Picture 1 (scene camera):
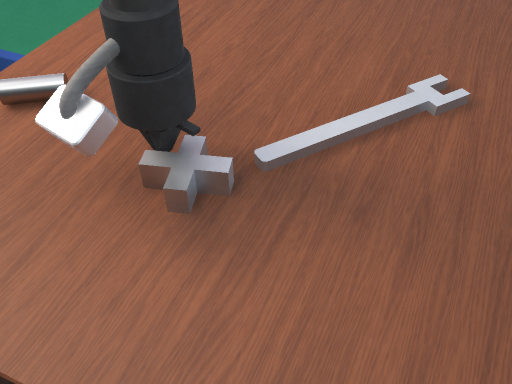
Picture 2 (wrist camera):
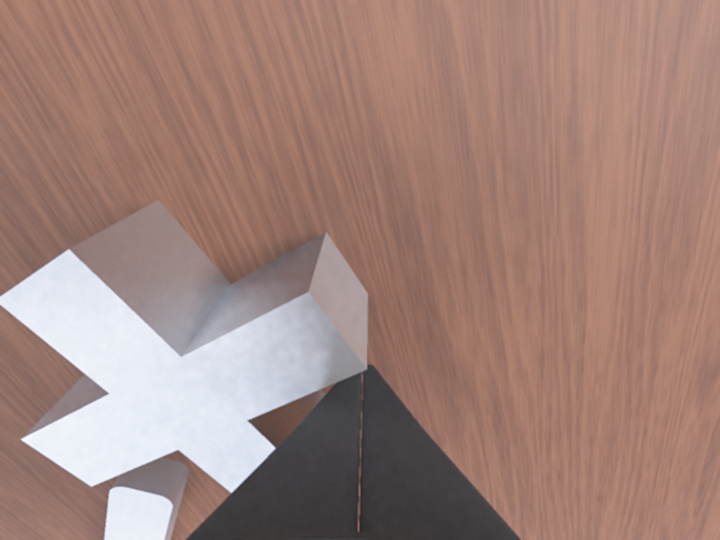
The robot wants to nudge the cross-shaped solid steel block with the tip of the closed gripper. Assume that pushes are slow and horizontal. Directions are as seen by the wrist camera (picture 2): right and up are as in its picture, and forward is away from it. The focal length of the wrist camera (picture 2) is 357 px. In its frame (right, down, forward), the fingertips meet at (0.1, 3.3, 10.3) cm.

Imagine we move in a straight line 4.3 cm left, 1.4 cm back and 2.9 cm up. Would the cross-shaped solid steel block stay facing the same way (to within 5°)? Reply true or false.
false

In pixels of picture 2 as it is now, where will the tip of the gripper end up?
(190, 283)

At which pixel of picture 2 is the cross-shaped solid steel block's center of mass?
(206, 361)

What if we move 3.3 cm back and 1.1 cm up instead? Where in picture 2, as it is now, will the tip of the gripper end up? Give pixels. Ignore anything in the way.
(363, 381)

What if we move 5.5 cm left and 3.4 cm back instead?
(79, 439)

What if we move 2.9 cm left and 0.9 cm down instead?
(261, 413)
